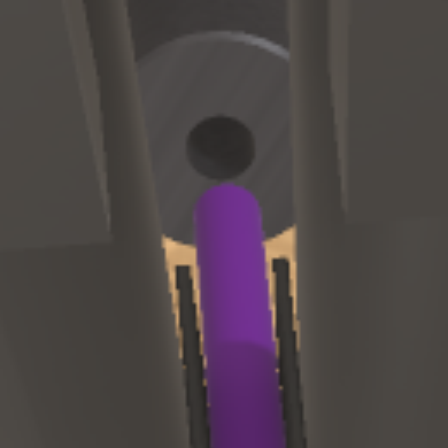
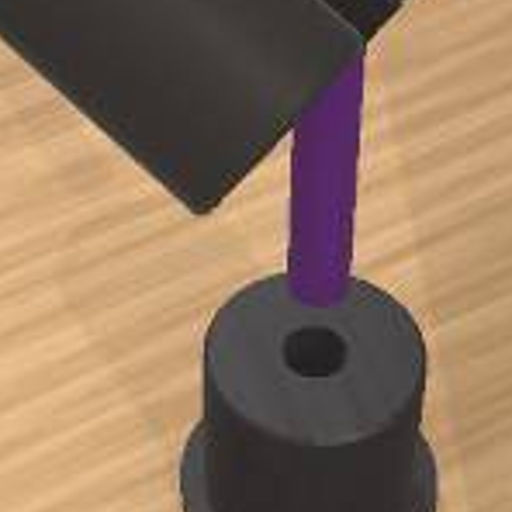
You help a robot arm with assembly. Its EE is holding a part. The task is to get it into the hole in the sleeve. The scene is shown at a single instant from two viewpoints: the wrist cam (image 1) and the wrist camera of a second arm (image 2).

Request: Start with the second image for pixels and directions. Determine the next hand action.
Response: It's lined up and straight, so push it straight in.
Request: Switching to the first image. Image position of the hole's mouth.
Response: (220,148)
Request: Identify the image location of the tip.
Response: (226,212)
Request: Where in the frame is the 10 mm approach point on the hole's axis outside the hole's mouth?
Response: (228,227)
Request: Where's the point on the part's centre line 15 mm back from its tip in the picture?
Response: (238,342)
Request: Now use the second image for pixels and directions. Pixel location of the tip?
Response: (318,285)
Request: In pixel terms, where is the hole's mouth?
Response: (314,351)
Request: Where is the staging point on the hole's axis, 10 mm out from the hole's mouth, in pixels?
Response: (318,270)
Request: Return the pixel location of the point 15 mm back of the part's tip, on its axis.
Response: (325,152)
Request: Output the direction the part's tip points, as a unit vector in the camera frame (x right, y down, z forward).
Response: [0.08, 0.68, 0.73]
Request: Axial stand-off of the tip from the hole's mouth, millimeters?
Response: 8.2 mm
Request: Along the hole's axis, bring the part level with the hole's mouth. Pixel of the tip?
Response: (314,351)
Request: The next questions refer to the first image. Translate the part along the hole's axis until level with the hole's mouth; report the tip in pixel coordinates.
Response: (220,148)
